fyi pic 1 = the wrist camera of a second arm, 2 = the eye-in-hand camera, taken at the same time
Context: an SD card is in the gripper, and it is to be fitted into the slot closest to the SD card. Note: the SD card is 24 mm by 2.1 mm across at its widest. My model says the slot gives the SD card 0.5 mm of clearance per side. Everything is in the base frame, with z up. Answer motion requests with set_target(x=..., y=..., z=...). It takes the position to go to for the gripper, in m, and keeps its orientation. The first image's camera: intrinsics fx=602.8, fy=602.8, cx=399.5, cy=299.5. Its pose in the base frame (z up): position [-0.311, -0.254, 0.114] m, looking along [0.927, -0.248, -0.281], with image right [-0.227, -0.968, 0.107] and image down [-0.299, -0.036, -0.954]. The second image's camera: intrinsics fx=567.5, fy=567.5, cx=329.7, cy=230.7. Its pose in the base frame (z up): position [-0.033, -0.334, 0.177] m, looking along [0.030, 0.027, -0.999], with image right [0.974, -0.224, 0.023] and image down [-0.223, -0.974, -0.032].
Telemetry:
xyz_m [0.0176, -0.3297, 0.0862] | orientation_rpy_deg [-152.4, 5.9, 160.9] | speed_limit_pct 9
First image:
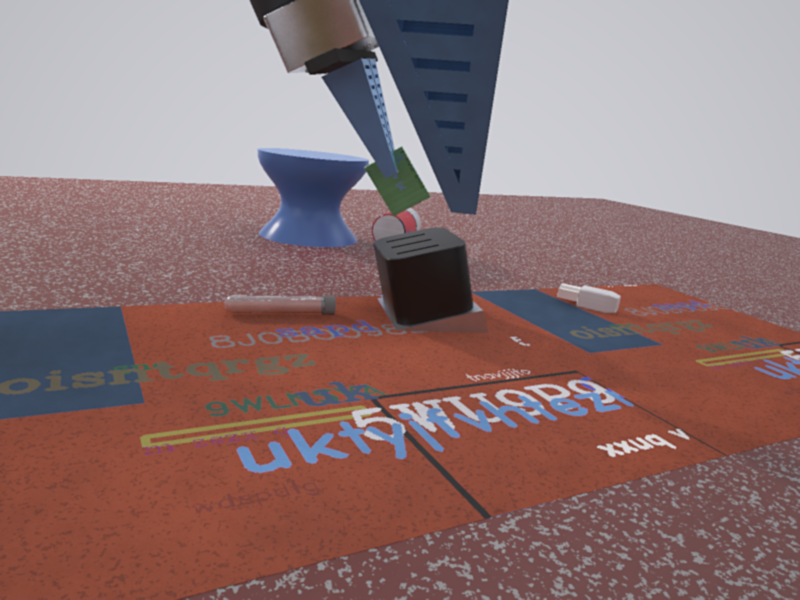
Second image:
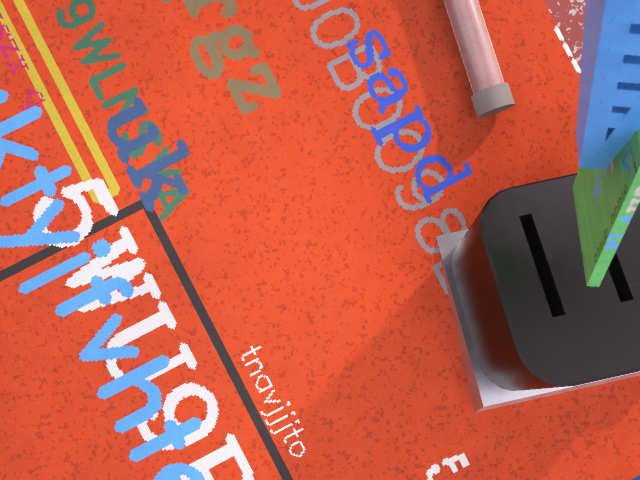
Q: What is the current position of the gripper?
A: [0.0176, -0.3297, 0.0862]
